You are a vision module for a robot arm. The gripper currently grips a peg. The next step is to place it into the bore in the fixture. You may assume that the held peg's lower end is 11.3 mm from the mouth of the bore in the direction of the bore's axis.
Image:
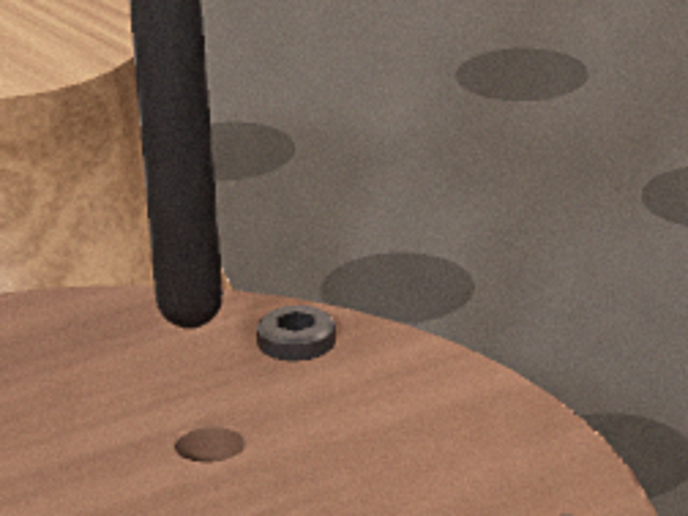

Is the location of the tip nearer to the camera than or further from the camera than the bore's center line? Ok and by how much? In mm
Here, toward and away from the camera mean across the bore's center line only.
1.3 mm nearer
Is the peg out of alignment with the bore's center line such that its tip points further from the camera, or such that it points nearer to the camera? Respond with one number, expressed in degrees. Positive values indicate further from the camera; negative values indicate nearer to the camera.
0
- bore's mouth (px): (210, 442)
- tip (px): (191, 324)
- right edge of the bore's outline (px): (245, 440)
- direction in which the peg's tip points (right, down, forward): [0.05, 0.86, 0.50]
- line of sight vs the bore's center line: 59 deg
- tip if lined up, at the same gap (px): (201, 315)
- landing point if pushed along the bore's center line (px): (200, 452)
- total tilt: 1 deg
